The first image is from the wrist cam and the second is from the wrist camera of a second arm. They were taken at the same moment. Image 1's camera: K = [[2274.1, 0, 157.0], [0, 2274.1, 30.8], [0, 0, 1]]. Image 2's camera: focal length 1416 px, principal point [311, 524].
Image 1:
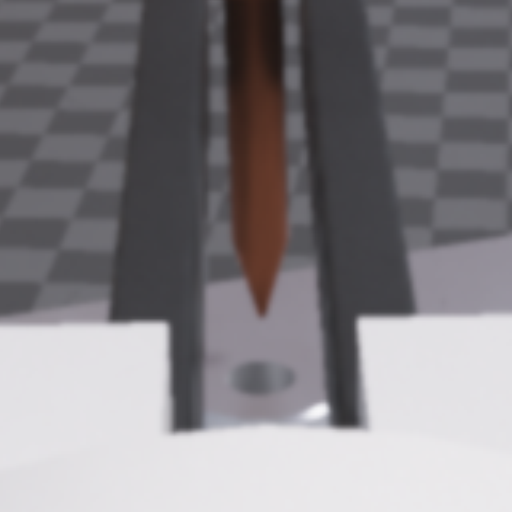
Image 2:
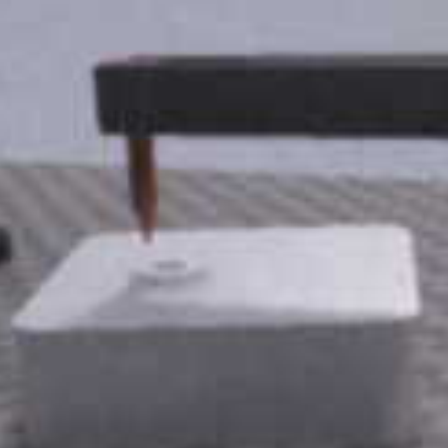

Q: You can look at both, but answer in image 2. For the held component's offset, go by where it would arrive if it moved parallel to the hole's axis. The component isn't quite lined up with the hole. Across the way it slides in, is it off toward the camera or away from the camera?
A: away
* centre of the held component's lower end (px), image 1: [262, 315]
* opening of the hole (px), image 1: [260, 377]
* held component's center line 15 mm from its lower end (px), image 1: [257, 155]
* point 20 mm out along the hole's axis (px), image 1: [254, 162]
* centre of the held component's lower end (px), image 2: [148, 244]
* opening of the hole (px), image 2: [169, 266]
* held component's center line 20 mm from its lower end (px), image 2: [138, 131]
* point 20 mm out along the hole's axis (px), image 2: [160, 153]
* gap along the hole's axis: 3.8 mm
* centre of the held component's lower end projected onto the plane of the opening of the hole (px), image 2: [149, 264]
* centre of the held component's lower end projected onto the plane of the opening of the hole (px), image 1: [263, 355]

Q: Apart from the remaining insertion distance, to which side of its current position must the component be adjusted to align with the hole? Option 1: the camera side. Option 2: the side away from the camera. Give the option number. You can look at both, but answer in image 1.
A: 1

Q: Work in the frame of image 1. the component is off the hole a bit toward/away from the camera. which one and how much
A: away, 4.0 mm
